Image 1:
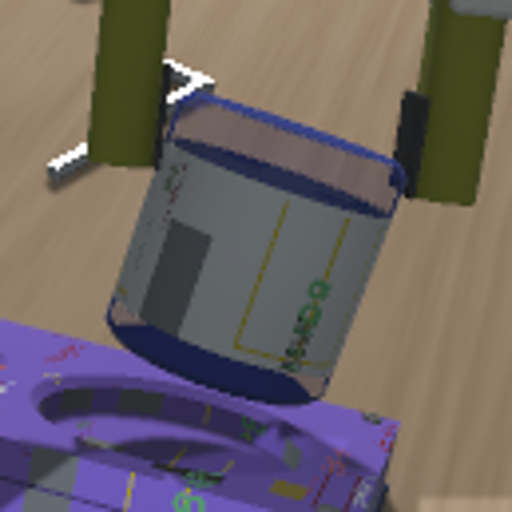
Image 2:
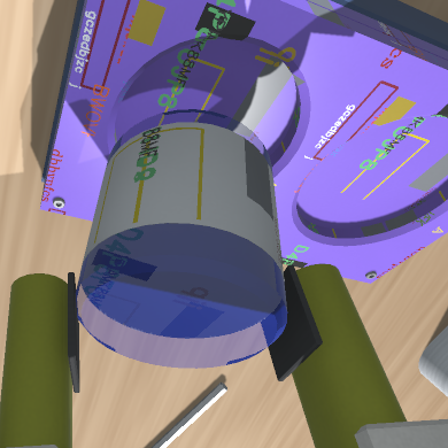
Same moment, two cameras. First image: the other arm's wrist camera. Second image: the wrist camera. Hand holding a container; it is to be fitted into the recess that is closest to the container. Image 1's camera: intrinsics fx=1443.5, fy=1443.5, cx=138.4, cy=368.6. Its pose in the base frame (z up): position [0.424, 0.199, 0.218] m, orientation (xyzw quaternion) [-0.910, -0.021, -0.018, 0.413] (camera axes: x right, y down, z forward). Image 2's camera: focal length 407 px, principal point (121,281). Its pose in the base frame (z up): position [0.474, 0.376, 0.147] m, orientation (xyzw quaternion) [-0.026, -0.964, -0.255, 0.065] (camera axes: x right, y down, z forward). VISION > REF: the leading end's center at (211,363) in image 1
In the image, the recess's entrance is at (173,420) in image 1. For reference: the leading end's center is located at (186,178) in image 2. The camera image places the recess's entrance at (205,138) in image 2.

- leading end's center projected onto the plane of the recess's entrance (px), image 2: (183,152)
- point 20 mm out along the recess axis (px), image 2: (214,188)

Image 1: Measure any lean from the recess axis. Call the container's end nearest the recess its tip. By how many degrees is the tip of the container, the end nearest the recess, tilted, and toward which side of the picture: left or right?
8° to the left

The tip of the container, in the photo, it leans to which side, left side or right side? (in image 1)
left
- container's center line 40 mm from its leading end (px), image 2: (177,302)
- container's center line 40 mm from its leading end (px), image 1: (284,162)
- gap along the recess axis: 11.0 mm
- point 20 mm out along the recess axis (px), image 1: (194,318)

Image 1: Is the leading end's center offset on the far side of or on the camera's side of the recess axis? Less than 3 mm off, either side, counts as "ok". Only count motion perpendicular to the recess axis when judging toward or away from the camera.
far side

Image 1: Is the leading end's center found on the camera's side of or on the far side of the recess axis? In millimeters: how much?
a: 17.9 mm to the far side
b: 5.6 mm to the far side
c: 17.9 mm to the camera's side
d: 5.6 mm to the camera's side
b
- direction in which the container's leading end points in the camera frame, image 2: [0.14, -0.81, 0.56]
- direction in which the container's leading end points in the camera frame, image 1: [-0.32, 0.92, 0.24]
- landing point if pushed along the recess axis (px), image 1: (199,417)

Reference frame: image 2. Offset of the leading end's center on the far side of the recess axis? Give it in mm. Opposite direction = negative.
3.2

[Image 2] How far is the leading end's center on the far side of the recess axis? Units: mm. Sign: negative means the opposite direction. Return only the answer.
3.2
